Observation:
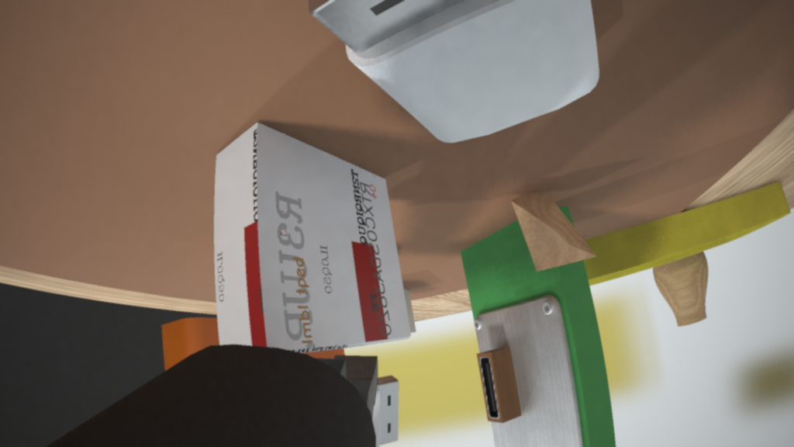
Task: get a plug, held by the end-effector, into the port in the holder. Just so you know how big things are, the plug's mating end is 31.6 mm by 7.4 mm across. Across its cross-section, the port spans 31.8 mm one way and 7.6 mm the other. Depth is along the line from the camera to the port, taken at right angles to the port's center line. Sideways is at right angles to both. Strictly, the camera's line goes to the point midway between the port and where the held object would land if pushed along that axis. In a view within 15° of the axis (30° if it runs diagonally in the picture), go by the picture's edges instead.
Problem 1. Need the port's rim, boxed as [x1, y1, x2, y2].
[480, 357, 499, 418]
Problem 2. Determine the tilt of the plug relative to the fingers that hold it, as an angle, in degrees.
62
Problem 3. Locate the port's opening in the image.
[489, 388]
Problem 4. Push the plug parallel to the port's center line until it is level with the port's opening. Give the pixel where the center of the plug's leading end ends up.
[488, 384]
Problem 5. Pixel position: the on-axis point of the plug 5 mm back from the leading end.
[384, 411]
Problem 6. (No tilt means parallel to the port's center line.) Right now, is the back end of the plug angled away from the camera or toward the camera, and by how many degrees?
Toward the camera, 4 degrees
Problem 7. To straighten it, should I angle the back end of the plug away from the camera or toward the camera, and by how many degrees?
Away from the camera, 4 degrees
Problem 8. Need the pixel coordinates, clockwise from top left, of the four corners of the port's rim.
[480, 358], [488, 357], [499, 418], [489, 417]
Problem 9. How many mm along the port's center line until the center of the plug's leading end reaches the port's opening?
51 mm
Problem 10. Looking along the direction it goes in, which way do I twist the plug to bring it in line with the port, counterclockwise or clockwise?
Twist it 20° counterclockwise.
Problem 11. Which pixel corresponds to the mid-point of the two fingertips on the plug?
[358, 414]
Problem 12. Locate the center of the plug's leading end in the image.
[394, 408]
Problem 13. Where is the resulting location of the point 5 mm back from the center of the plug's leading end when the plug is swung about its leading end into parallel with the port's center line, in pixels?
[384, 411]
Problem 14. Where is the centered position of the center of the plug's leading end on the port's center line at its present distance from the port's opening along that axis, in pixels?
[396, 413]
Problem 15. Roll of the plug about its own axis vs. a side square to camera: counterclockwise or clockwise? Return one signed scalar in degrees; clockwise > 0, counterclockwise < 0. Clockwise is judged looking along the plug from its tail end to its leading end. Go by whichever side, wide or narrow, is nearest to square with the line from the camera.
31
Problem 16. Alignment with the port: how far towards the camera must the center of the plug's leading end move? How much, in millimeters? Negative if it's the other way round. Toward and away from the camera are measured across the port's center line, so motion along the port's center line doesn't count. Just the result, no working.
0
